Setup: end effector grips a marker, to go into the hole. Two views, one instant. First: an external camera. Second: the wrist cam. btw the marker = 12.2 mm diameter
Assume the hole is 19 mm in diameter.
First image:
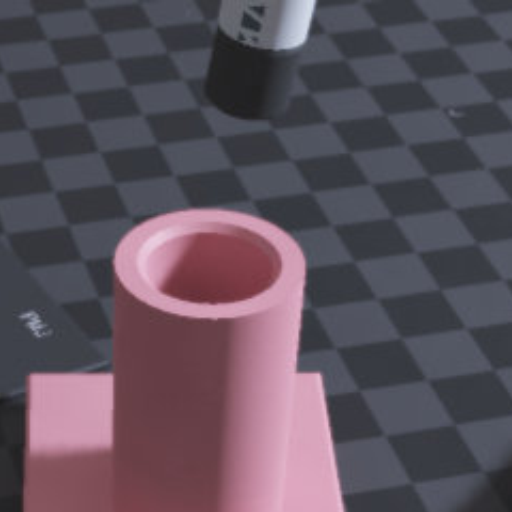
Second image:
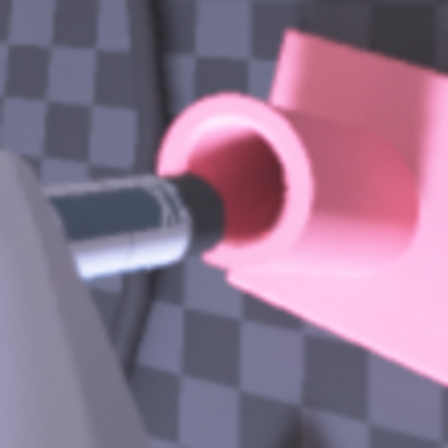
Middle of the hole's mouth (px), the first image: (209, 261)
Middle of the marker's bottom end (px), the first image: (245, 101)
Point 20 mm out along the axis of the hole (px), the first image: (216, 142)
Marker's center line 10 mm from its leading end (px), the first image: (259, 37)
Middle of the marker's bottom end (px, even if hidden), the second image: (194, 213)
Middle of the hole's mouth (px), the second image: (231, 180)
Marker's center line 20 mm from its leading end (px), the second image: (120, 224)
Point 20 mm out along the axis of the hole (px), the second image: (172, 170)
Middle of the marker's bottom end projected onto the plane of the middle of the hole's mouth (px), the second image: (261, 221)
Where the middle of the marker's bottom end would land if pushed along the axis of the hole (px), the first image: (236, 235)
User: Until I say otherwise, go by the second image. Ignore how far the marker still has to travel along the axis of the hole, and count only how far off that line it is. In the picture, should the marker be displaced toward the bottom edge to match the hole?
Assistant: No
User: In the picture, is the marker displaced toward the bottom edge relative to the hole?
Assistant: Yes
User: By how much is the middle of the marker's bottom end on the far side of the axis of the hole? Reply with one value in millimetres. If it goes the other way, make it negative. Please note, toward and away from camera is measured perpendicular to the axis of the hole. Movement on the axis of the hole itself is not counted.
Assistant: -5.6
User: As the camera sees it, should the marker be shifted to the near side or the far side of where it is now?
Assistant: the far side
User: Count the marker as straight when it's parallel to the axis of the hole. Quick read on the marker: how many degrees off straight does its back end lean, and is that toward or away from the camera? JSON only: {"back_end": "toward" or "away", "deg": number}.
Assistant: {"back_end": "away", "deg": 2}
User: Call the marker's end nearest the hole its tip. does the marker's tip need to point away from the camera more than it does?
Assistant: yes
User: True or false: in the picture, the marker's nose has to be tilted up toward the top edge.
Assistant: False
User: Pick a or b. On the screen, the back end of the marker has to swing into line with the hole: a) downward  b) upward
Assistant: b
